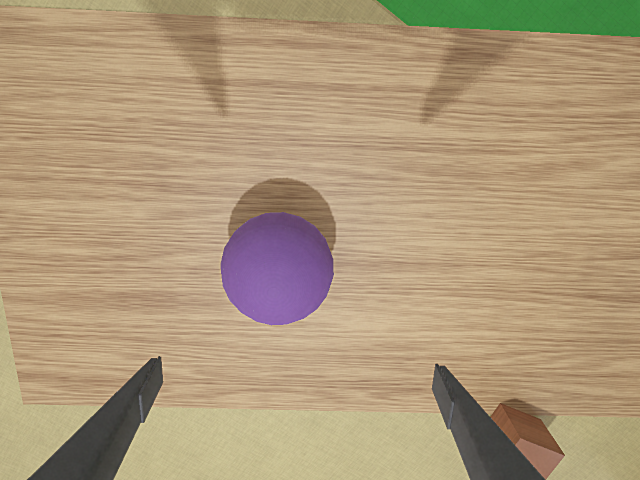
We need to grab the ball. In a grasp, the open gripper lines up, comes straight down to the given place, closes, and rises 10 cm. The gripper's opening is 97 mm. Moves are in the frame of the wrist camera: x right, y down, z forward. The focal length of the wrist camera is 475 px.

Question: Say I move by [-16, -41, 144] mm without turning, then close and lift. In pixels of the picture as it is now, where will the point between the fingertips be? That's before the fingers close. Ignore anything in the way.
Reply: [284, 250]

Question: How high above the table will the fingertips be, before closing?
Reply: 33 mm

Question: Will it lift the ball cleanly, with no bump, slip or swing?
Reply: Yes.

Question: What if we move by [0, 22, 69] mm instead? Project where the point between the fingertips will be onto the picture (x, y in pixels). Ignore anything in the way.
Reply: [305, 378]

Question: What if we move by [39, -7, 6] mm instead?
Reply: [406, 348]

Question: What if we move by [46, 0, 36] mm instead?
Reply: [408, 349]

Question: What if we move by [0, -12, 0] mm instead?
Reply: [299, 339]
